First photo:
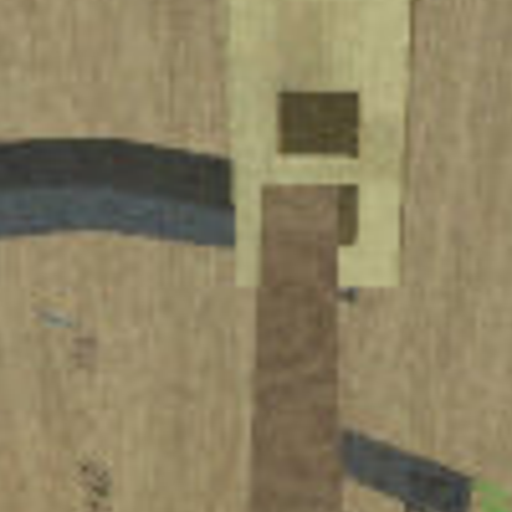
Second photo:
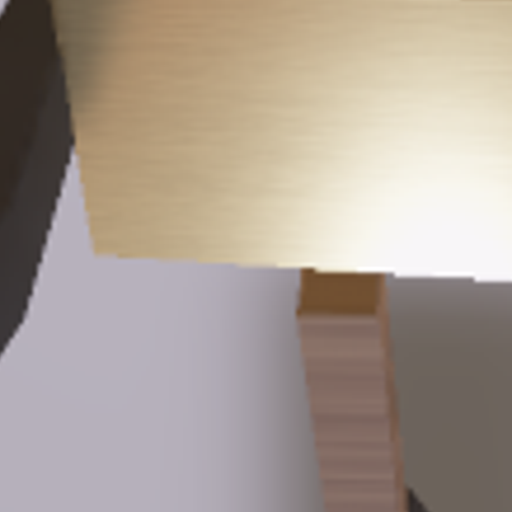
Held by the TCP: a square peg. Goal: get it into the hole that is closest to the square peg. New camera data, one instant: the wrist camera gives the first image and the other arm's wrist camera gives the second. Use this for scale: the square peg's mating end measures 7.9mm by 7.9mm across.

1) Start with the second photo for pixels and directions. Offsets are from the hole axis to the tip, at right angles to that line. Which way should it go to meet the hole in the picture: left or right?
Right
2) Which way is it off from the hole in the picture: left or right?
Left
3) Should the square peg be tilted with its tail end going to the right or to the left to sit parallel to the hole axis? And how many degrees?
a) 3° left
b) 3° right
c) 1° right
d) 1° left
a
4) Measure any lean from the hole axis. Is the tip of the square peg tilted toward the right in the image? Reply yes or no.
no
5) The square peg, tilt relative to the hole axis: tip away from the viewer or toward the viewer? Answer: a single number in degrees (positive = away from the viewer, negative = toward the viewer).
0
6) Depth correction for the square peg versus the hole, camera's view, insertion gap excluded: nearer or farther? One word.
farther
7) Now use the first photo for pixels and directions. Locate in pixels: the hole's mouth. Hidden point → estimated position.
[319, 127]
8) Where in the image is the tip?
[299, 212]
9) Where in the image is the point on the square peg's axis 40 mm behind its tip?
[296, 483]
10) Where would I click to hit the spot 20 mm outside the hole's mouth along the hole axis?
[317, 247]
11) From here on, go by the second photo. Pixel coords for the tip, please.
[340, 279]
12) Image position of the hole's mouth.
[375, 189]
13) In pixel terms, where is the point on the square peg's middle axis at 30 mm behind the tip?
[361, 458]
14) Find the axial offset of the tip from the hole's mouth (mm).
10.6 mm
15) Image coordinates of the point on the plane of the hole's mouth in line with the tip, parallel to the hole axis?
[337, 204]
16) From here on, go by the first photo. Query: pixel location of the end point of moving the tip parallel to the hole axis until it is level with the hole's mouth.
[300, 151]
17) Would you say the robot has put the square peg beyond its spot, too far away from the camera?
Yes
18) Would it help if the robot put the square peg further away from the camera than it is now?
No
